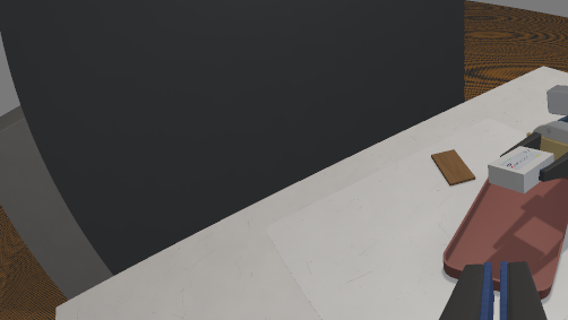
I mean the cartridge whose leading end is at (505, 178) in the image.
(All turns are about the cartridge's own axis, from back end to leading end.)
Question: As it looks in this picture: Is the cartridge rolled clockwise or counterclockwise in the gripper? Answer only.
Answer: counterclockwise
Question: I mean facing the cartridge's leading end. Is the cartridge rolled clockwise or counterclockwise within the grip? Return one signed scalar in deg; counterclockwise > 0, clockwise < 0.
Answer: 4
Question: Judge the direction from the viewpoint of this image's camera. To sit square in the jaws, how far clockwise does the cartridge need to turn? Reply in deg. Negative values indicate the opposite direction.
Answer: 4
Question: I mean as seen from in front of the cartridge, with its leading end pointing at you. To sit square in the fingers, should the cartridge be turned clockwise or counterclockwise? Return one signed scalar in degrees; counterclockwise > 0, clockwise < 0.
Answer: -4
